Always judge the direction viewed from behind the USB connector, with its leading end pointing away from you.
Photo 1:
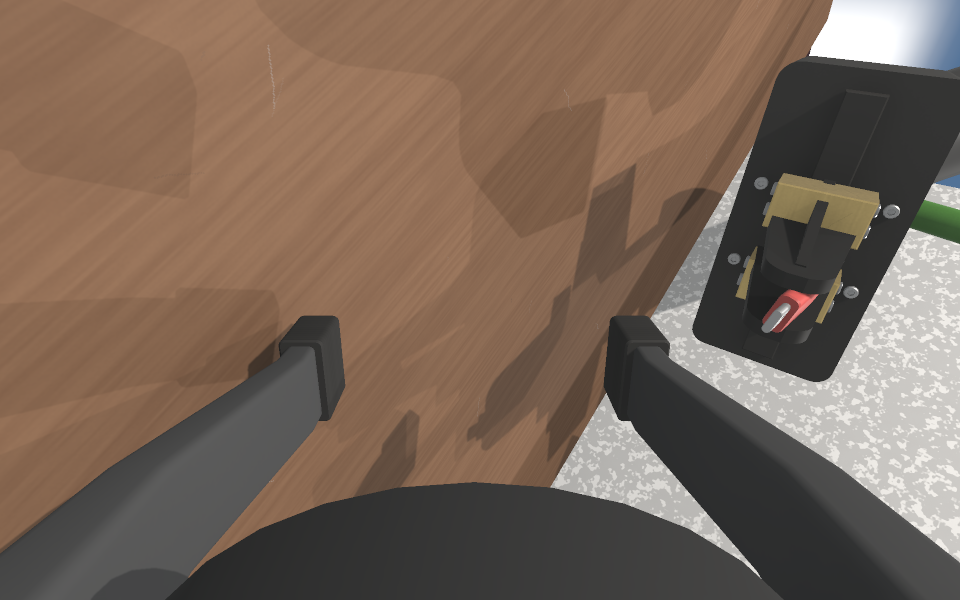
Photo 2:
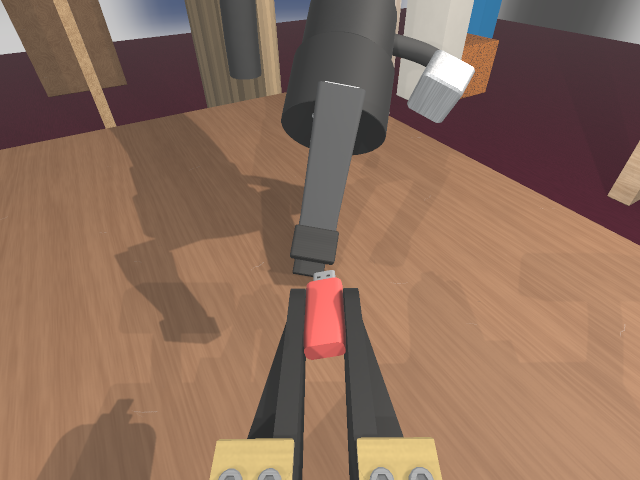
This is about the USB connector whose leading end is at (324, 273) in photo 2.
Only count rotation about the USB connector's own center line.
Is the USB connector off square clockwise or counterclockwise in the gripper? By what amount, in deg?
12 deg counterclockwise

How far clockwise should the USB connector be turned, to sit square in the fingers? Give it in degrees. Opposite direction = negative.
12
